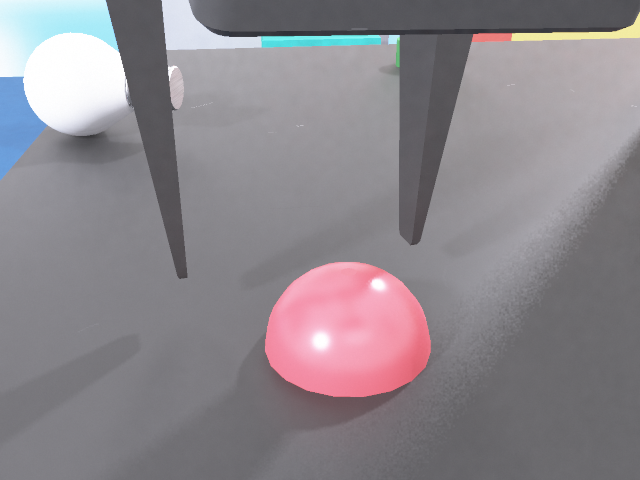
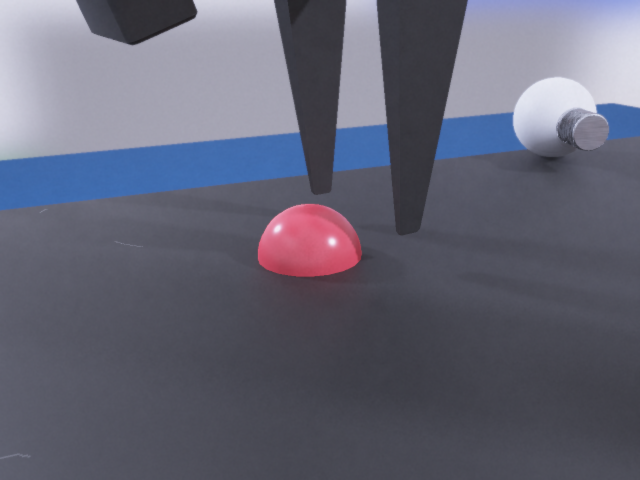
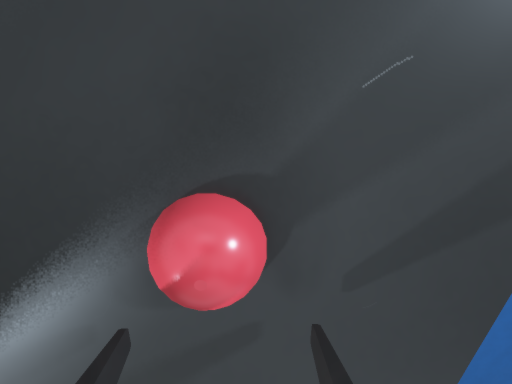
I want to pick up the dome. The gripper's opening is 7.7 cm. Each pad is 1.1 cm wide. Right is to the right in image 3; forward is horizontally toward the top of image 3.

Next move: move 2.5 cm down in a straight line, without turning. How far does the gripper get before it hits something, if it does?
About 1.6 cm
